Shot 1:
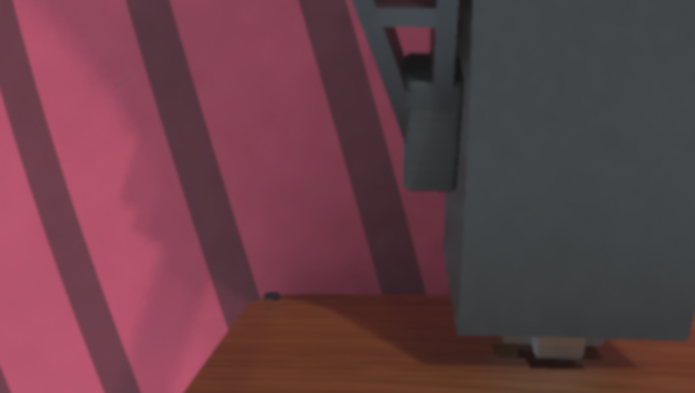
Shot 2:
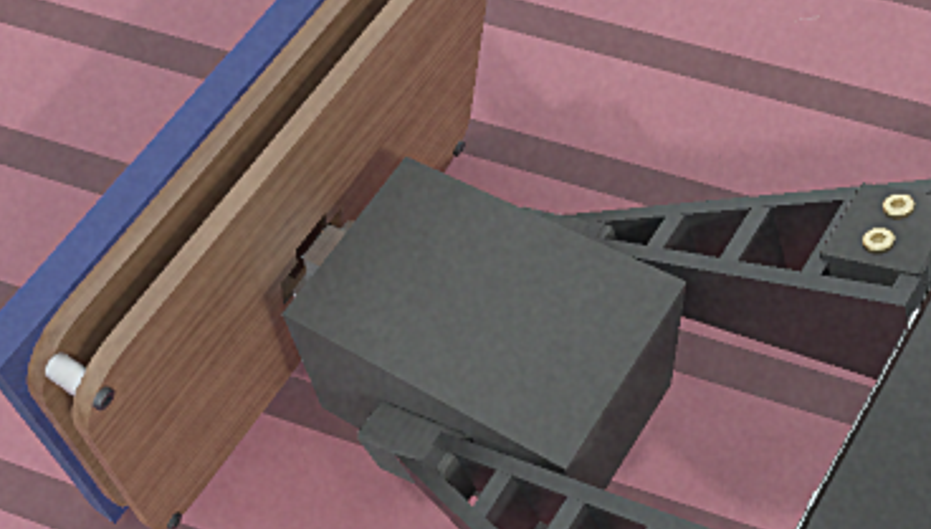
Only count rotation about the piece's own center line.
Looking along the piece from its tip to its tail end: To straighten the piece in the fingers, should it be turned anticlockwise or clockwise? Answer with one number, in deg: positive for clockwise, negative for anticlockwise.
0
